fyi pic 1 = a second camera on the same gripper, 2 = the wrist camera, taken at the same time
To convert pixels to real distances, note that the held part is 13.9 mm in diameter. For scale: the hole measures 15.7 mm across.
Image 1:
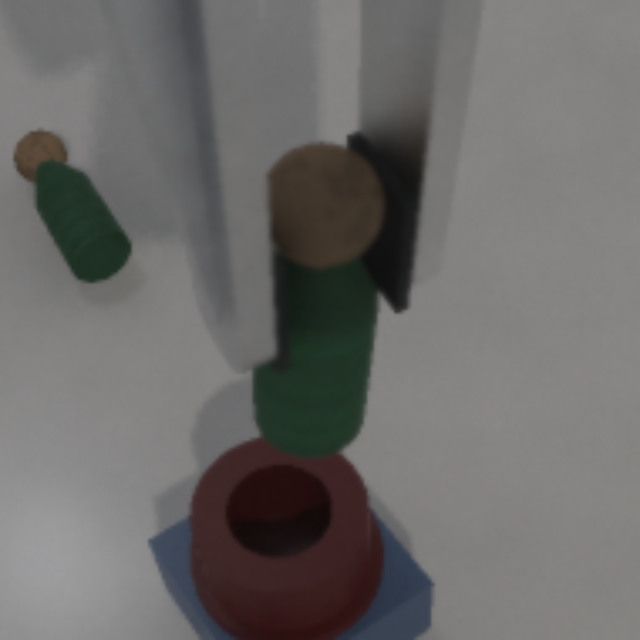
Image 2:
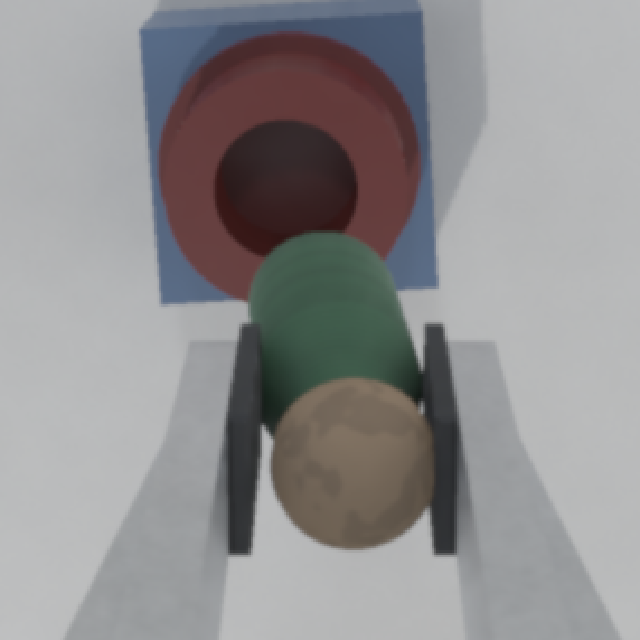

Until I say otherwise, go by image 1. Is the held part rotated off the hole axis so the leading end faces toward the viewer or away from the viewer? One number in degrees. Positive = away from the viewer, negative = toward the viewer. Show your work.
If it were straight, the held part would be seen about 34° from end-on
It's seen about 33° from end-on
Its back end leans 34 - 33 = 1° toward the viewer, so its leading end points away from the viewer
Answer: 1
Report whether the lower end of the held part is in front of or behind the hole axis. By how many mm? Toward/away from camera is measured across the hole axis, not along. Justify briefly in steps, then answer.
Image 1: leading end at (309, 412), hole at (279, 510)
Image 2: leading end at (322, 302), hole at (285, 190)
Let g be the gap along the axis, d the offset away from image 1's camera, and s the offset to the right in image 1
s ≈ 5.8 mm
In image 1 it looks 11.4 mm out along the axis: 0.49 g + 0.87 d - 0.03 s = 11.4
In image 2 it looks 9.8 mm out along the axis: 0.21 g - 0.94 d + 0.26 s = 9.8
Solving: g = 28.1 mm, d = -2.5 mm
Answer: 2.5 mm in front
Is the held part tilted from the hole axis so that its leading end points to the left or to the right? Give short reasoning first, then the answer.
Leading end at (309, 412)
30 mm back along its center line: (318, 255)
If it were straight, that would be at (292, 253)
The difference has a component of 25.2 px to the right
At about 9.54 px/mm, that's 25.2 / 9.54 = 2.6 mm
Its back end leans asin(2.6 / 30) = 5° that way, so its leading end points to the left
Answer: left
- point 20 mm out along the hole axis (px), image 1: (267, 437)
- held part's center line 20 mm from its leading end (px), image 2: (337, 378)
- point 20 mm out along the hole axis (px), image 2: (279, 233)
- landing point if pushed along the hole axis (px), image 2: (325, 232)
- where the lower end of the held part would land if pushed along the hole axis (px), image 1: (320, 520)
